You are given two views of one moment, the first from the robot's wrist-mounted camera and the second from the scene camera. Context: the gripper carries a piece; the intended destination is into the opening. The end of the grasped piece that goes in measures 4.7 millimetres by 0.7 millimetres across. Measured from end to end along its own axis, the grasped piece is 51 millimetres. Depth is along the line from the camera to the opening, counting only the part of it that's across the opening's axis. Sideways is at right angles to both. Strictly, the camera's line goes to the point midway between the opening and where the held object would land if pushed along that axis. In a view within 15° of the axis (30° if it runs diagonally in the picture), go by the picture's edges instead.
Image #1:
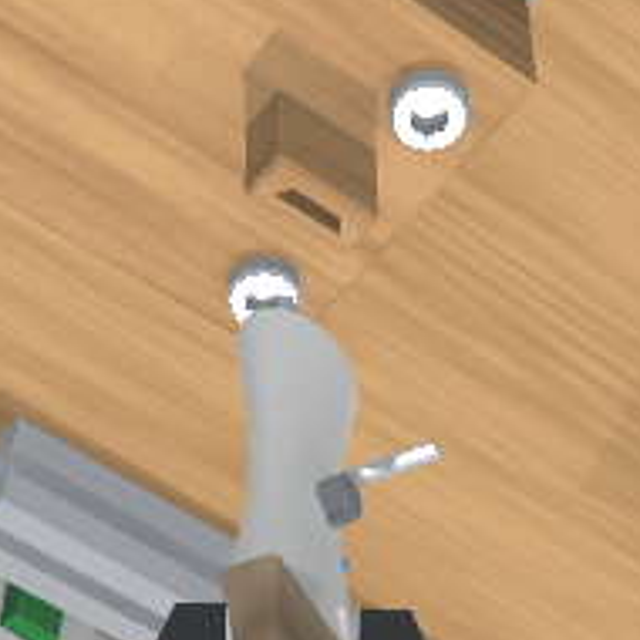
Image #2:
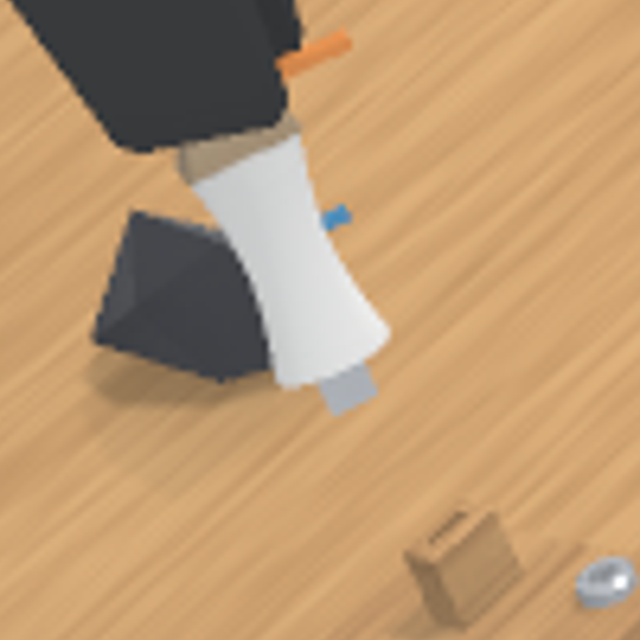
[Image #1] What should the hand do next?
Twist the piece 27.4° anticlockwise, as seen from its rear end. Shift the piece 0.9 mm to the right and 2.5 mm further from the camera. Then push it straight in.
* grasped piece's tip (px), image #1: (299, 316)
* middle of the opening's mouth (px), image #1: (311, 209)
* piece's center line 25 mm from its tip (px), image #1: (290, 596)
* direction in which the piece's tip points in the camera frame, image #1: [0.01, -0.78, 0.63]
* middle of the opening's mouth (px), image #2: (446, 527)
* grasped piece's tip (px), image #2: (354, 404)
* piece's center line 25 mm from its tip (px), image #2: (249, 170)
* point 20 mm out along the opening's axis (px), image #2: (360, 346)
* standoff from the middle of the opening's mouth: 15.1 mm
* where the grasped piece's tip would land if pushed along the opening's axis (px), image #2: (419, 539)
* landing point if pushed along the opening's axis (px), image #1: (298, 178)
